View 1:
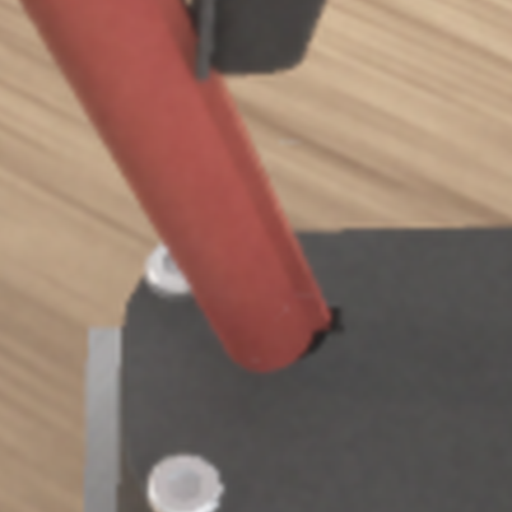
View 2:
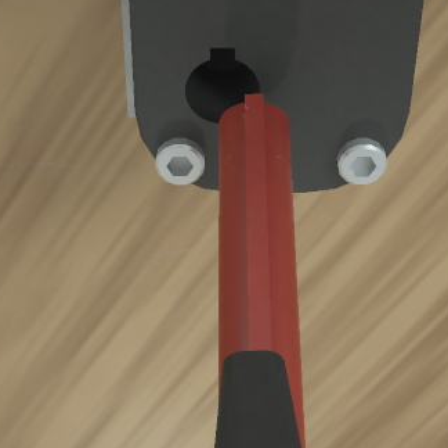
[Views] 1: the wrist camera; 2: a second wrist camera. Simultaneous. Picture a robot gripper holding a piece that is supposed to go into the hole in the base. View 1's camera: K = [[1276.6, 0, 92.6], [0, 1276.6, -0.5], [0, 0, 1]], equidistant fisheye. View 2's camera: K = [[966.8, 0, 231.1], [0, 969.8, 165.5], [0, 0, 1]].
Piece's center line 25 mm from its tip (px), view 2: [258, 314]
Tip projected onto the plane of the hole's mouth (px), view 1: [263, 354]
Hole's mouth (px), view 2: [222, 91]
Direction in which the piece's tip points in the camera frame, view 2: [0.00, -0.81, 0.59]
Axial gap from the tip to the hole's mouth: 4.4 mm
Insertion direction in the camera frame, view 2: [-0.01, -0.55, 0.84]
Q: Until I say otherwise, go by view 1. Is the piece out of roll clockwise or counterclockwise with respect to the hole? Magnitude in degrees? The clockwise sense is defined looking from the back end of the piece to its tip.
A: Counterclockwise, 2°
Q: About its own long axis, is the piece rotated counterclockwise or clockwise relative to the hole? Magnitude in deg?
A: Counterclockwise, 2°
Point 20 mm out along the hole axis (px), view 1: [308, 194]
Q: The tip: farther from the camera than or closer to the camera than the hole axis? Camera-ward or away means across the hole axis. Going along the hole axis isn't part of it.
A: Closer
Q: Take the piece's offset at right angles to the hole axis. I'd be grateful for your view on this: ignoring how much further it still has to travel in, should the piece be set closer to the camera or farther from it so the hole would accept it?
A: farther
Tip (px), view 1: [268, 330]
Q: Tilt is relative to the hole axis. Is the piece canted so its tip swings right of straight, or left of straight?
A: Right
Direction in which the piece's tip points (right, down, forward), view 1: [0.36, 0.67, 0.65]
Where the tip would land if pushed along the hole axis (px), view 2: [252, 105]
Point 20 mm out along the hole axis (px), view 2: [223, 185]
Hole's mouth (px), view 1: [281, 320]
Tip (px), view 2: [254, 124]
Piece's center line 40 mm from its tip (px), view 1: [114, 40]
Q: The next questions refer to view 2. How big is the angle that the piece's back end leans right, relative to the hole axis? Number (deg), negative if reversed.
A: -1
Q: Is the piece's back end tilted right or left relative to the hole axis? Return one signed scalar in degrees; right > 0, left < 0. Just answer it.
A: -1
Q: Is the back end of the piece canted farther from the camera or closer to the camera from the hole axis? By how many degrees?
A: Farther, 21°
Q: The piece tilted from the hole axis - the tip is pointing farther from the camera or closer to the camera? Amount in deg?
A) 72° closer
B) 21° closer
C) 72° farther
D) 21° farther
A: B
